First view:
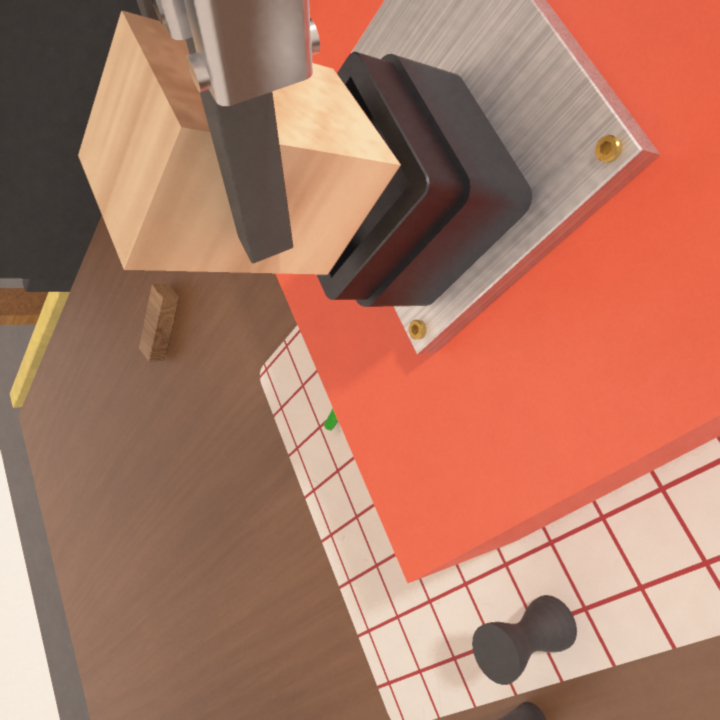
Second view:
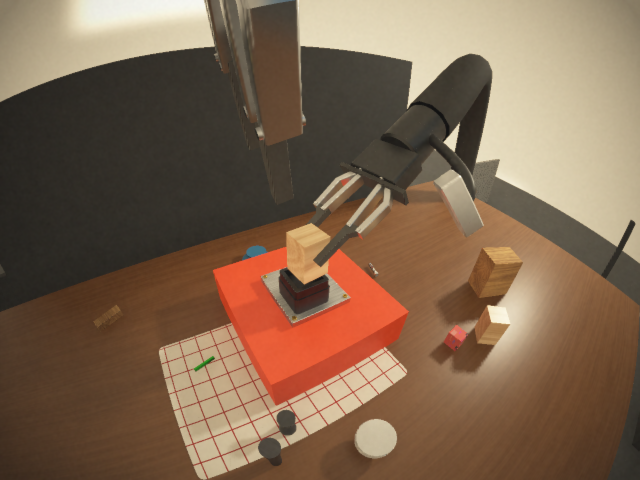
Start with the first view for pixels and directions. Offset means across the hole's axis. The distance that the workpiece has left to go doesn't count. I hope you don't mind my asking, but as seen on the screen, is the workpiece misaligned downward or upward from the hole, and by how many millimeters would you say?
Upward, 1.2 mm
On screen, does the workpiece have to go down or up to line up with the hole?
Down
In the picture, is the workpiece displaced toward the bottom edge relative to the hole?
No
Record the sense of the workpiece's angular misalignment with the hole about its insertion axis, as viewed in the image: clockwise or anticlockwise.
anticlockwise
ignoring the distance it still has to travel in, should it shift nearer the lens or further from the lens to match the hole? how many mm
further from the lens, 4.2 mm
